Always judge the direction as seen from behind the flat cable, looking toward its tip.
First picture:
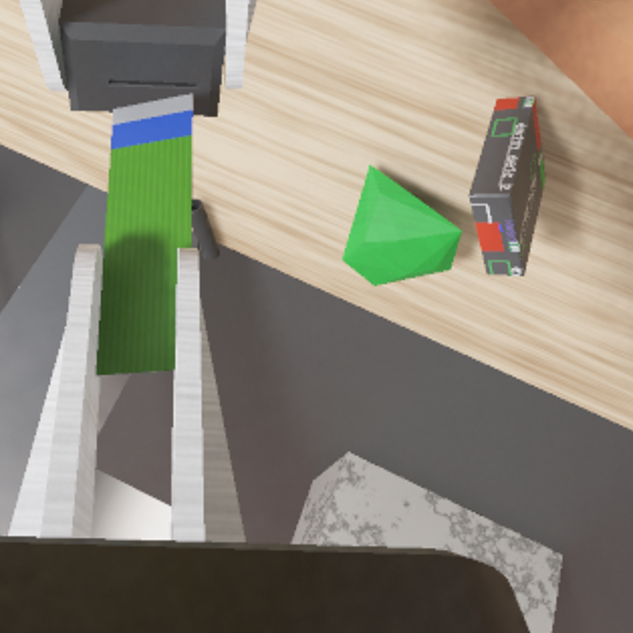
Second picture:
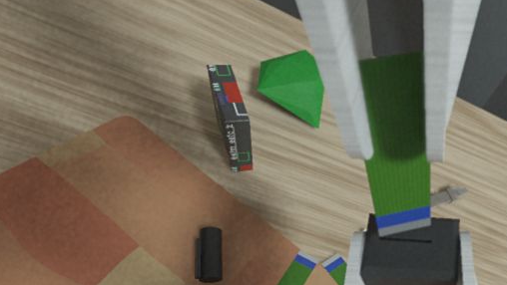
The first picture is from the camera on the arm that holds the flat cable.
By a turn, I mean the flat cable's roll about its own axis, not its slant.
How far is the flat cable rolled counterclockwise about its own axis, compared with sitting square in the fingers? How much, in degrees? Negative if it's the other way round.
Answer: 19
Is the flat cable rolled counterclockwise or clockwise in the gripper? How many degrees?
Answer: 19° counterclockwise
